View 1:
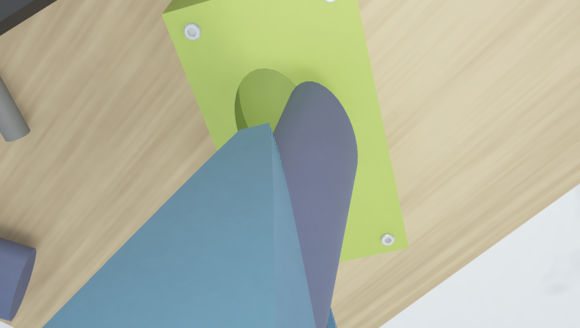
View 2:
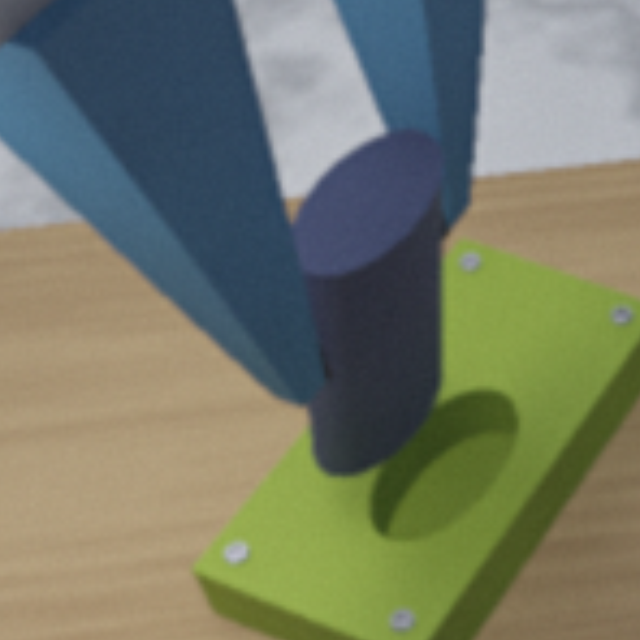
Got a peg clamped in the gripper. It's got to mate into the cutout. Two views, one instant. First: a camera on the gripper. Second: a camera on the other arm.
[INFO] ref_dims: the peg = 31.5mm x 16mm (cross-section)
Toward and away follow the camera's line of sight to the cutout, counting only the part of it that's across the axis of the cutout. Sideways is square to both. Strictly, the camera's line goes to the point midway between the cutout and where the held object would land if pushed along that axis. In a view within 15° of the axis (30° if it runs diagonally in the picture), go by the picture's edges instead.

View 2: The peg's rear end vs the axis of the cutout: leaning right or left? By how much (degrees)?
9° right
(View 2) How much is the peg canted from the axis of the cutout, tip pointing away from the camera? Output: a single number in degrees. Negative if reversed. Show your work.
Tip at [379, 407]
50 mm back along its center line: [369, 230]
If it were straight, that would be at [307, 203]
The difference has a component of 36.4 px closer to the camera
At about 4.63 px/mm, that's 36.4 / 4.63 = 7.9 mm
Its rear end leans asin(7.9 / 50) = 9° that way, so its tip points farther from the camera
Answer: 9
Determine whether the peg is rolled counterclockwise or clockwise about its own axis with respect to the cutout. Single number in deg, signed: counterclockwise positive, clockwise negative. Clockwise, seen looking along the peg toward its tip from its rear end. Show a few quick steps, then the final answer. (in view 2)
Across its tip, its midline runs from [338, 387] to [419, 428]
Matched to the cutout, that would run from [338, 387] to [419, 428]
So it's rolled about 0°
Answer: 0
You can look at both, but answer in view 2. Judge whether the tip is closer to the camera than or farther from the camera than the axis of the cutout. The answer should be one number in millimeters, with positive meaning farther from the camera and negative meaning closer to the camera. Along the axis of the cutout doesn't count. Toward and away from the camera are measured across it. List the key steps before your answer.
View 2: tip at [379, 407], cutout at [445, 462]
View 1: tip at [322, 140], cutout at [277, 131]
Let g be the gap along the axis, d the offset away from view 2's camera, and s the offset to the right in view 2
s ≈ -7.6 mm
In view 2 it looks 12.4 mm out along the axis: 0.62 g + 0.78 d + 0.01 s = 12.4
In view 1 it looks 10.8 mm across the axis (right is positive): 0.91 d - 0.41 s = 10.8
Solving: g = 9.5 mm, d = 8.4 mm
Answer: 8.4
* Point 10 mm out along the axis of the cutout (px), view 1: [276, 151]
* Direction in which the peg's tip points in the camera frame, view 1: [0.21, -0.56, 0.80]
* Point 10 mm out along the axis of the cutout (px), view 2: [434, 428]
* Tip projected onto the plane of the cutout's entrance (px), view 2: [390, 441]
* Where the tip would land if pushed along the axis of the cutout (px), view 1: [320, 122]
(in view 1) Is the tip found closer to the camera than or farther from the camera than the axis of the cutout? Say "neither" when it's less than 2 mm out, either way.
Closer
